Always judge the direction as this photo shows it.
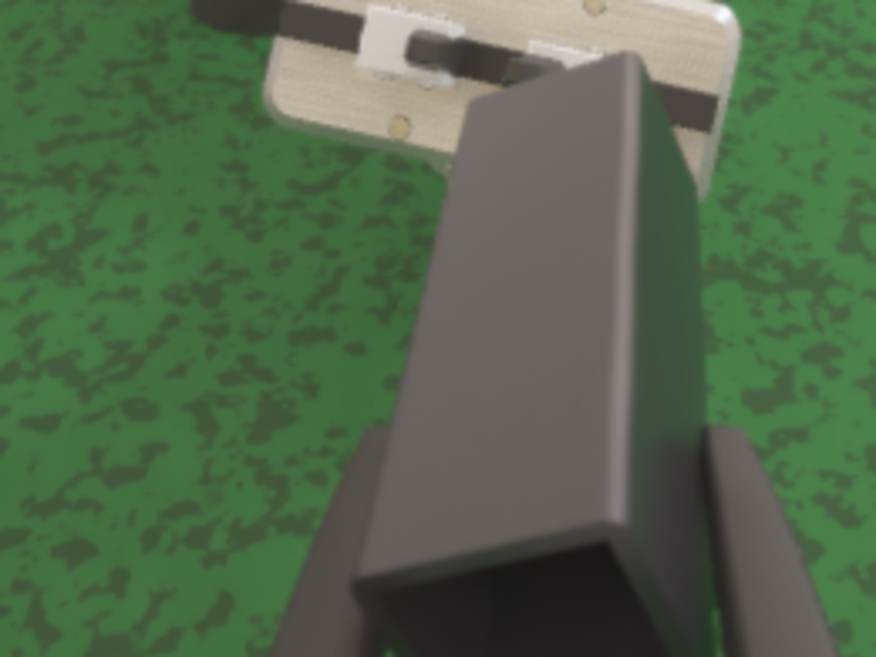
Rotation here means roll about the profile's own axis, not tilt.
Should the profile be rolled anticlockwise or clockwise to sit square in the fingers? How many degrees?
22.2 degrees clockwise

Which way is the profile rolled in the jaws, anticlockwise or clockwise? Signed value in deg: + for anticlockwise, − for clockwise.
22.2
